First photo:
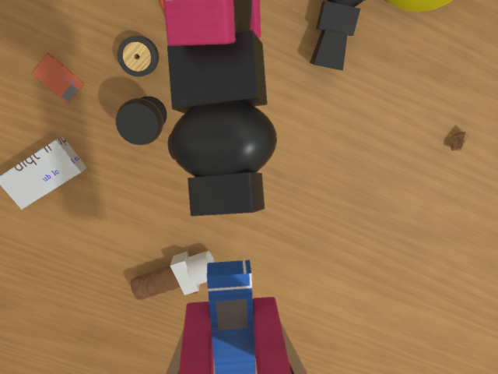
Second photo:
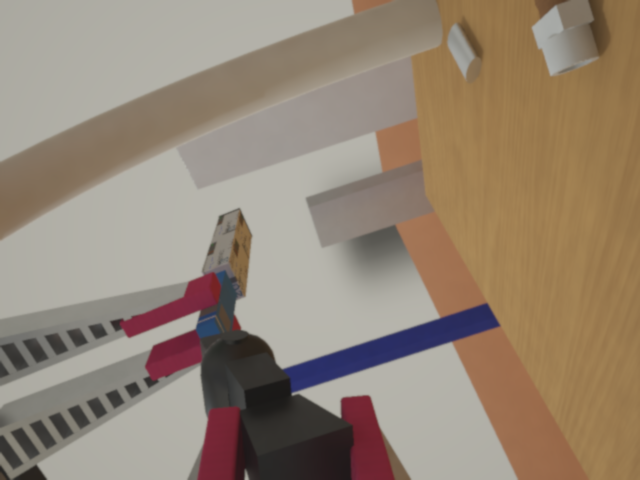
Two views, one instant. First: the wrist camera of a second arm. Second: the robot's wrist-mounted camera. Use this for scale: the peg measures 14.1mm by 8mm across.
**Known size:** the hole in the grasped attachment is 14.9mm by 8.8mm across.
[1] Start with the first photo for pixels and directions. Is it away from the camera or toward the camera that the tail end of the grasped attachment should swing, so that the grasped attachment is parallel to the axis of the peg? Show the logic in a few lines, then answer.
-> If it were straight, the grasped attachment would be seen about 65° from end-on
It's seen about 87° from end-on
Its tail end leans 87 - 65 = 22° away from the camera, so its leading end points toward the camera
=> toward

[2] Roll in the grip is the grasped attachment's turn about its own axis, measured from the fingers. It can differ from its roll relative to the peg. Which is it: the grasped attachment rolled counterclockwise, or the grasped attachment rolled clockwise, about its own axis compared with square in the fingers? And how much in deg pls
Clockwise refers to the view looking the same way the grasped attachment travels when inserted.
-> counterclockwise, 1°

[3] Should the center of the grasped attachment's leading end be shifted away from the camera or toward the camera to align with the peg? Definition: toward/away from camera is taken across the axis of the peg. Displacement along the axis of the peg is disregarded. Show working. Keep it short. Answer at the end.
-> The first photo: leading end at (228, 212), peg at (228, 267)
The second photo: leading end at (223, 360), peg at (212, 340)
Let g be the gap along the axis, d the offset away from the first photo's camera, and s the offset to the right in the first photo
s ≈ 1.1 mm
In the first photo it looks 17.3 mm out along the axis: 0.85 g + 0.53 d = 17.3
In the second photo it looks 5.3 mm across the axis (right is positive): 0.82 d + 0.57 s = 5.3
Solving: g = 16.8 mm, d = 5.7 mm
=> toward

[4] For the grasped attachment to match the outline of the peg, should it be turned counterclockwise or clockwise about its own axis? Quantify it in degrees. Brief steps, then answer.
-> Across its leading end, its midline runs from (198, 214) to (260, 210)
Matched to the peg, that would run from (196, 215) to (261, 210)
So it's rolled about 18° clockwise
=> counterclockwise, 18°

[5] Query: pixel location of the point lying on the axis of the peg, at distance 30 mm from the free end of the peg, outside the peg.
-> (223, 180)

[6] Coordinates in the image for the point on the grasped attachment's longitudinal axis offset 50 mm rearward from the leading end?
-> (216, 56)

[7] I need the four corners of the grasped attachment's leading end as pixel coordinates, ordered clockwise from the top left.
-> (189, 216), (206, 212), (265, 209), (254, 212)

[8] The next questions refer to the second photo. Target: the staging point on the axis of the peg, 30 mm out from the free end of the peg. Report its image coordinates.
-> (203, 384)

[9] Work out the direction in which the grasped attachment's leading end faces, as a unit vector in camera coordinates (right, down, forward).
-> [-0.41, -0.15, 0.90]

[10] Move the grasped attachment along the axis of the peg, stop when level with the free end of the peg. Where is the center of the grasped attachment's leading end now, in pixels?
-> (226, 337)

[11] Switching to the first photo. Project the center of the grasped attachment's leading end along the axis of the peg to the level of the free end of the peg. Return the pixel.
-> (231, 258)
